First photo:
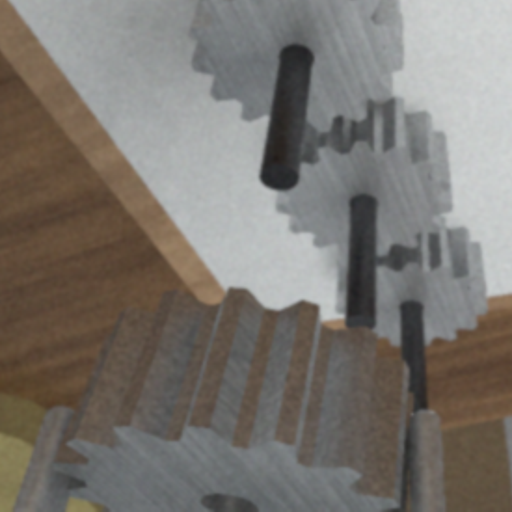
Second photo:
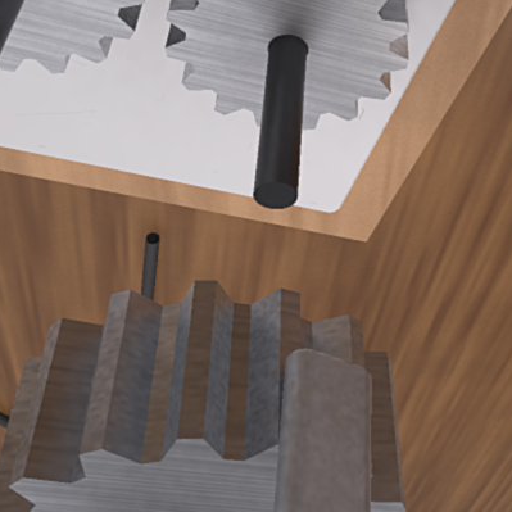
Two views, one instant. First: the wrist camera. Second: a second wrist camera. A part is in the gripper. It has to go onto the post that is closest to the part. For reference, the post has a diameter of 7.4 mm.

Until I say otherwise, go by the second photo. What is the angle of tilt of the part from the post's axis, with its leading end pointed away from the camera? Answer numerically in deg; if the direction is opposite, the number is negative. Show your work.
If it were straight, the part would be seen about 66° from end-on
It's seen about 61° from end-on
Its rear end leans 66 - 61 = 5° closer to the camera, so its leading end points farther from the camera
Final answer: 5
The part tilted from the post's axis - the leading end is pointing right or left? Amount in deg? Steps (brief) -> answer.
Leading end at [212, 391]
10 mm back along its center line: [206, 469]
If it were straight, that would be at [202, 472]
The difference has a component of 3.7 px right
At about 8.28 px/mm, that's 3.7 / 8.28 = 0.4 mm
Its rear end leans asin(0.4 / 10) = 2° that way, so its leading end points left
Final answer: left, 2°
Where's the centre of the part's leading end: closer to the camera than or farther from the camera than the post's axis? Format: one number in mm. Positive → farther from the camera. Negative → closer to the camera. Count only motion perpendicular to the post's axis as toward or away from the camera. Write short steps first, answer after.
The second photo: leading end at [212, 391], post at [275, 196]
The first photo: leading end at [259, 375], post at [279, 178]
Let g be the gap along the axis, d the offset away from the second photo's camera, and s the offset to the right in the second photo
s ≈ -6.1 mm
In the second photo it looks 25.5 mm out along the axis: 0.8 g + 0.59 d + 0.02 s = 25.5
In the first photo it looks 30.1 mm out along the axis: 0.76 g - 0.39 d - 0.52 s = 30.1
Solving: g = 34.0 mm, d = -2.7 mm
Final answer: -2.7
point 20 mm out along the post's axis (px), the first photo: [265, 271]
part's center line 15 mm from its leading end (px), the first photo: [235, 480]
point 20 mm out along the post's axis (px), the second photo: [265, 307]
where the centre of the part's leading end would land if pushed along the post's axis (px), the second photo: [239, 182]
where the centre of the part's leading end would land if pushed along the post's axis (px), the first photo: [283, 201]
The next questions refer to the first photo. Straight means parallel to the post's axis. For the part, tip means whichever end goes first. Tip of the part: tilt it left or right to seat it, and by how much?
Left by 5°
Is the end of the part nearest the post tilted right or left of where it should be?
right
